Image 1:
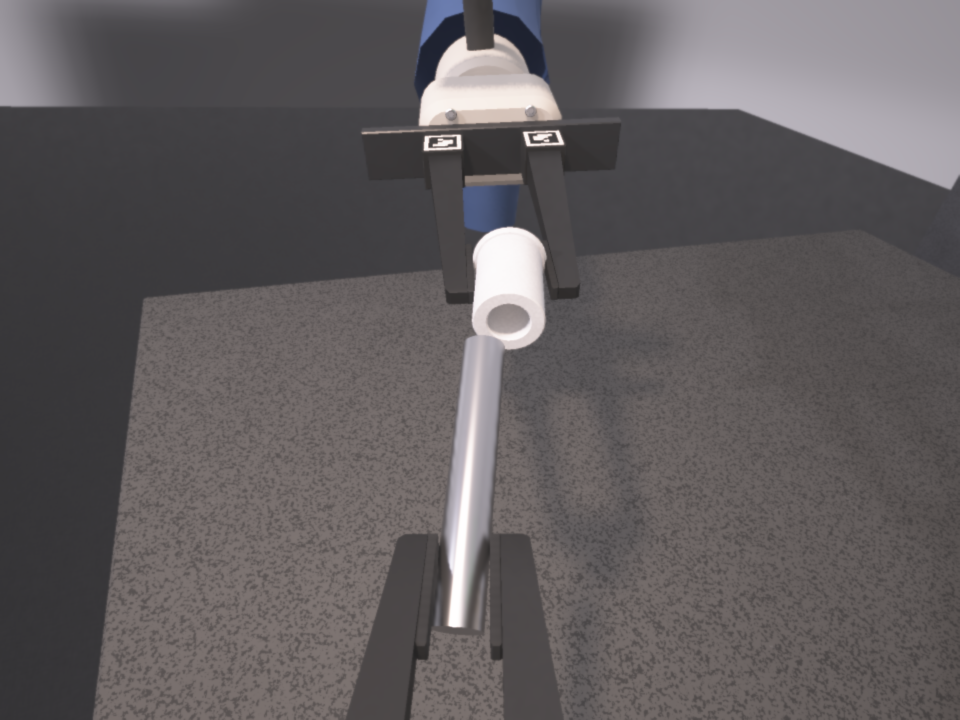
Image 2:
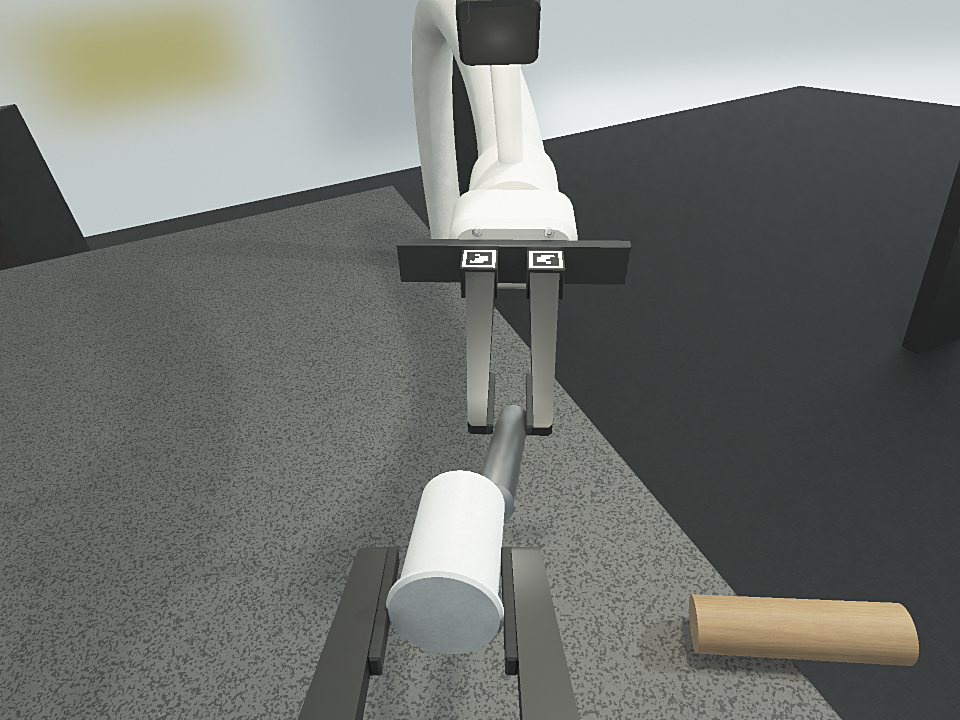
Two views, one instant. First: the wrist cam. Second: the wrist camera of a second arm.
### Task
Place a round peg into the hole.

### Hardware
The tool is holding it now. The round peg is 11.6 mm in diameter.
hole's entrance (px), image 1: (508,322)
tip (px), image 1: (484,347)
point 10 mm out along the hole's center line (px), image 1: (508,345)
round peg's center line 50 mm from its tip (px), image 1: (466,527)
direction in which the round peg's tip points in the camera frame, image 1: [0.08, -0.84, 0.54]
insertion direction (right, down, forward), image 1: [0.05, -0.66, 0.75]
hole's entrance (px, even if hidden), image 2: (463,502)
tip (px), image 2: (491,504)
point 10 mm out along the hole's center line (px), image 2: (467,476)
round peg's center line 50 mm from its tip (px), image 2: (508,439)
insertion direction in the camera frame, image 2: [-0.09, 0.46, -0.88]
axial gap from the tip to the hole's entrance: 5.2 mm
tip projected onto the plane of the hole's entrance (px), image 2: (490,518)
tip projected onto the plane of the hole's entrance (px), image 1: (484,335)
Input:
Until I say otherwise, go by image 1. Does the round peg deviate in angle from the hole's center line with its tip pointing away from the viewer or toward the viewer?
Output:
toward
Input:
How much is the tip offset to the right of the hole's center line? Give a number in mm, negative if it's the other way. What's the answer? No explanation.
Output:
-6.5
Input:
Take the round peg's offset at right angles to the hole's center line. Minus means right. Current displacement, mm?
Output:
6.5 mm
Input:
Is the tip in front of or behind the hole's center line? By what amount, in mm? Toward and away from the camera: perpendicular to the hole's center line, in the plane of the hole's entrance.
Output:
behind, 4.9 mm
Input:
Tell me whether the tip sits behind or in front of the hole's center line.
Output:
behind
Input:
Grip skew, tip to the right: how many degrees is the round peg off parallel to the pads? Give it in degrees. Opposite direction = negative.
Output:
5
